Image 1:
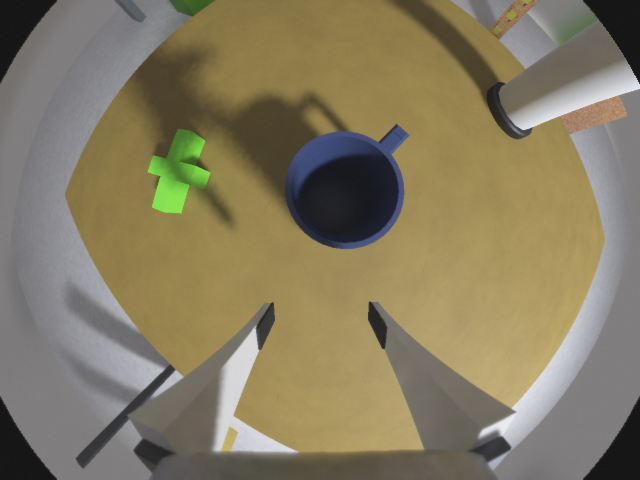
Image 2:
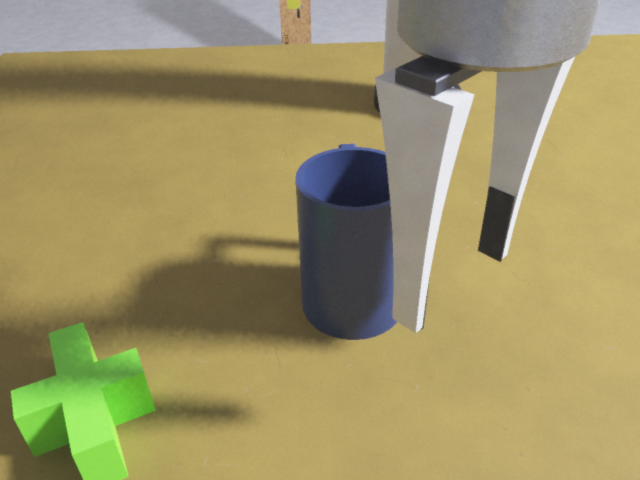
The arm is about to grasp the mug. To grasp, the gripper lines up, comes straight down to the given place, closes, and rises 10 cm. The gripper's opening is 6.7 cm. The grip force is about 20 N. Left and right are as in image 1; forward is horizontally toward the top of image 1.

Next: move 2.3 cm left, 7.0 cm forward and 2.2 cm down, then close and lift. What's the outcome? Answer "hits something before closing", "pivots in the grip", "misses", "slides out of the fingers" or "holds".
holds

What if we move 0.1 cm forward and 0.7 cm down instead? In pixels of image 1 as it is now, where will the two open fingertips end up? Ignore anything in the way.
(276, 306) and (366, 305)

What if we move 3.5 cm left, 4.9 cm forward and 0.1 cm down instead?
(225, 243) and (319, 242)

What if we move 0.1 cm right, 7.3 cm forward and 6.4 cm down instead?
(287, 213) and (357, 212)

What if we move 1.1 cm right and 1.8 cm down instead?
(292, 303) and (376, 301)

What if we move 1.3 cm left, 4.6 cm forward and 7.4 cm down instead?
(275, 240) and (342, 239)

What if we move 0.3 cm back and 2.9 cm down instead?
(280, 301) and (360, 301)
